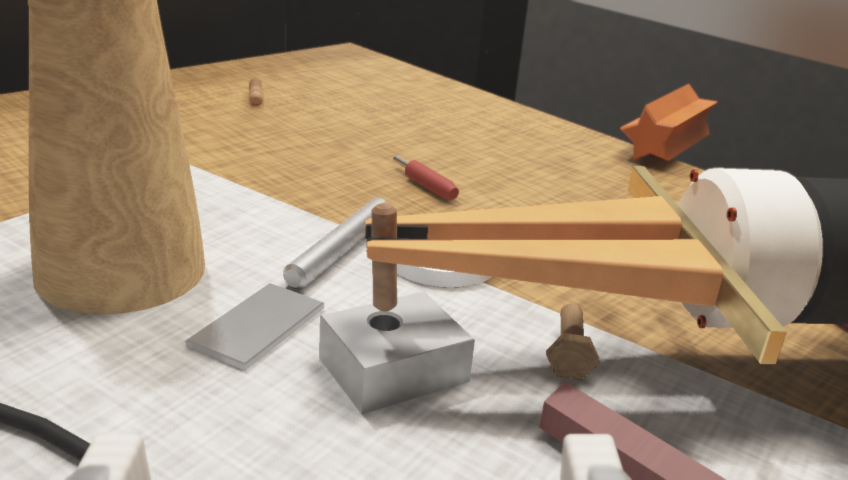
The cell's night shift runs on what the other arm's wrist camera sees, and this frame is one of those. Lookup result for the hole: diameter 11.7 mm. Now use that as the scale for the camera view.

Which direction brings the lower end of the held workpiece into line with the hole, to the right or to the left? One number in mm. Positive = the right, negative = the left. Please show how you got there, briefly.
Tip at (385, 307), hole at (385, 320)
Gap along the axis ≈ 7.2 mm
Pushed straight in, it lands at (383, 323)
Its miss has a component of 0.9 px to the left
Scale that way ≈ 2.64 px/mm
Offset = 0.9 / 2.64 = 0.3 mm
Final answer: 0.3
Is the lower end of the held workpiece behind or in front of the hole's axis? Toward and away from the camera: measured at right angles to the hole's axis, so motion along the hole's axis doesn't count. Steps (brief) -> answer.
Tip at (385, 307), hole at (385, 320)
Gap along the axis ≈ 7.2 mm
Pushed straight in, it lands at (383, 323)
Its miss has a component of 3.1 px toward the viewer
Scale that way ≈ 1.45 px/mm
Offset = 3.1 / 1.45 = 2.1 mm
Final answer: In front
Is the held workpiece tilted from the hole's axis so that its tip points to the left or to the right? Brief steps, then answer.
Tip at (385, 307)
30 mm back along its center line: (384, 233)
If it were straight, that would be at (389, 236)
The difference has a component of 5.8 px to the left
At about 2.79 px/mm, that's 5.8 / 2.79 = 2.1 mm
Its back end leans asin(2.1 / 30) = 4° that way, so its tip points to the right
Final answer: Right
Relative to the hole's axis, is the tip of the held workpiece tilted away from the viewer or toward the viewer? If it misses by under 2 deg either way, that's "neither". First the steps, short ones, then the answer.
Tip at (385, 307)
30 mm back along its center line: (384, 233)
If it were straight, that would be at (389, 236)
The difference has a component of 2.7 px away from the viewer
At about 1.27 px/mm, that's 2.7 / 1.27 = 2.1 mm
Its back end leans asin(2.1 / 30) = 4° that way, so its tip points toward the viewer
Final answer: Toward
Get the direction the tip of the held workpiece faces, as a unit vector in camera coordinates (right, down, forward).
[-0.01, 0.92, 0.40]
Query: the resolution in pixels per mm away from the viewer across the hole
1.4
